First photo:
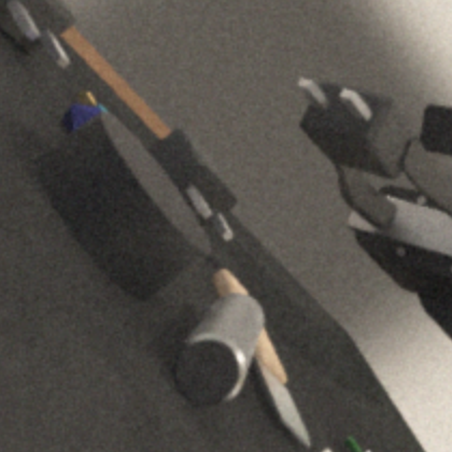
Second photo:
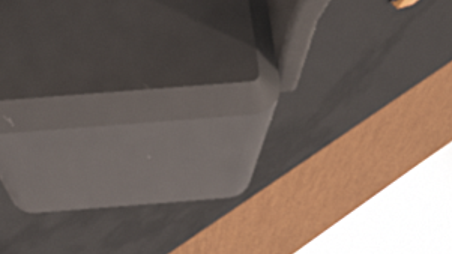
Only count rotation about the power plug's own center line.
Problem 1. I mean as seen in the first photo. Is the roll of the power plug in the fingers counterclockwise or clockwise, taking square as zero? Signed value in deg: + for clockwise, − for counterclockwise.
+2
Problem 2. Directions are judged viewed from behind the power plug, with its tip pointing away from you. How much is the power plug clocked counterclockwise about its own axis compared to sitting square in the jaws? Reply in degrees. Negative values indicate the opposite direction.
+2
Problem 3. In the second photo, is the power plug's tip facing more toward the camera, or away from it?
away
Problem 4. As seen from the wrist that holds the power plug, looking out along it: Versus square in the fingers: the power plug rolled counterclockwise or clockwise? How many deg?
counterclockwise, 2°
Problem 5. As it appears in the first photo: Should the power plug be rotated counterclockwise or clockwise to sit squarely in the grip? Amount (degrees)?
counterclockwise, 2°
